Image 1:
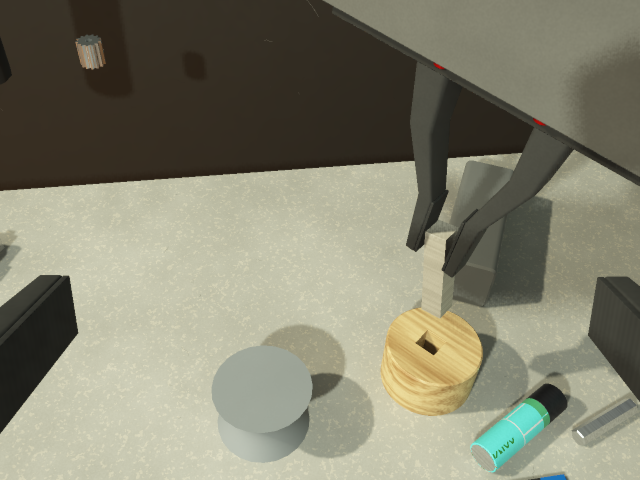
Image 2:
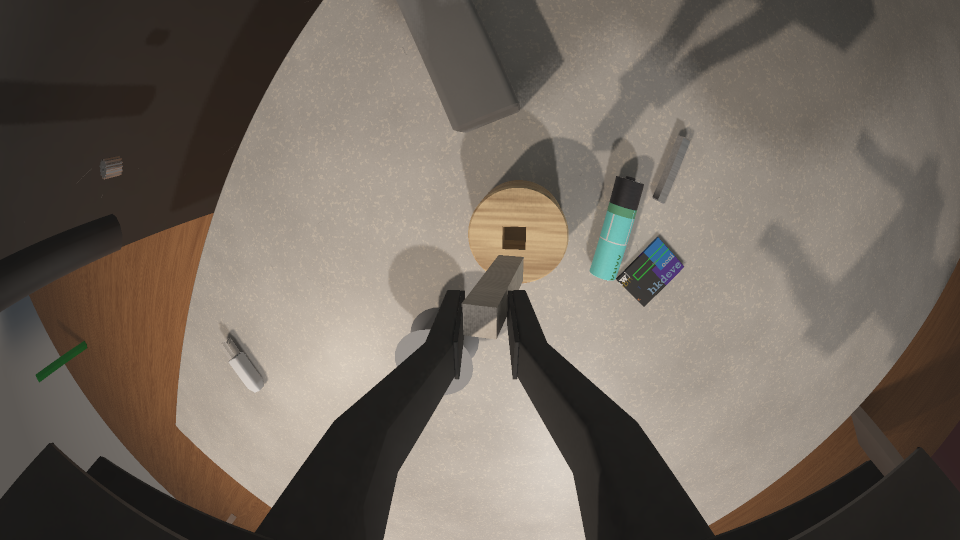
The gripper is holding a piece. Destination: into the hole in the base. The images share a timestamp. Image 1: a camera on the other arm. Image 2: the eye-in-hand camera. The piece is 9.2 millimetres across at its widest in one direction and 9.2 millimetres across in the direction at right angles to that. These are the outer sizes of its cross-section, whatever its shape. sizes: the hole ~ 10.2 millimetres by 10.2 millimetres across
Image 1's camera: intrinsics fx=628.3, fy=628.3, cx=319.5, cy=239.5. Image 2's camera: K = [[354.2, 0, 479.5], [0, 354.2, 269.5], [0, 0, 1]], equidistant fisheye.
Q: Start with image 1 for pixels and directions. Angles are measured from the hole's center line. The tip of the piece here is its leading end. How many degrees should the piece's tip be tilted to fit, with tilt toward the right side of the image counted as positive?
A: -8°

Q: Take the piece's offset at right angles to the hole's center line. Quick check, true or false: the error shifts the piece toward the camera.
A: True

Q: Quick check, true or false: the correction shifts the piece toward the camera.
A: False

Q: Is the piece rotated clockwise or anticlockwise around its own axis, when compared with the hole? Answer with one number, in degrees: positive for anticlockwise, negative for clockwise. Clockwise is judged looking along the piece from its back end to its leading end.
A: 0

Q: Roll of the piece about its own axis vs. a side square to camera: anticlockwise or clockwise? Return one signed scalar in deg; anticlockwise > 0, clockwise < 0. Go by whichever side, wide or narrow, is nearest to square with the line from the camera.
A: -30

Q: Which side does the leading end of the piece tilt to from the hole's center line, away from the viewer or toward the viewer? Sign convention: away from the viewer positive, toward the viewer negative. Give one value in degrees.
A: -3

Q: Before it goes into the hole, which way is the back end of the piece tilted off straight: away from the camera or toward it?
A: The back end is tilted 3° away from the camera.

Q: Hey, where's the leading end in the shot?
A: [436, 307]

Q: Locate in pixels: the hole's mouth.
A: [430, 342]

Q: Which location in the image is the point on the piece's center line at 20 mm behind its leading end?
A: [439, 272]

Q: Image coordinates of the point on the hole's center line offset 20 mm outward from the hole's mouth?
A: [438, 314]

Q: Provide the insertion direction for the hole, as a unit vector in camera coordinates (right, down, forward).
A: [-0.04, 0.71, 0.70]

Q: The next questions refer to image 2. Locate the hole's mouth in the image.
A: [514, 238]

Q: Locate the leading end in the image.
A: [510, 268]

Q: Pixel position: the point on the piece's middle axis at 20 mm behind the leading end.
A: [498, 288]

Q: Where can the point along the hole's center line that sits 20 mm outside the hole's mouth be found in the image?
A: [512, 251]

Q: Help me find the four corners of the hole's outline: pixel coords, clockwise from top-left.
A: [502, 226], [526, 227], [525, 249], [502, 248]

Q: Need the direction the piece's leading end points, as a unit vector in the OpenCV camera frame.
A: [0.27, -0.33, 0.90]

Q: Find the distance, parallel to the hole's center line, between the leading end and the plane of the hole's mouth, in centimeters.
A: 2.83 cm

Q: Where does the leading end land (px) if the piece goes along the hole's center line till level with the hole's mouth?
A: [513, 246]

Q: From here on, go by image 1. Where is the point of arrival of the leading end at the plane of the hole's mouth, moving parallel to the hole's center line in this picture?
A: [426, 347]
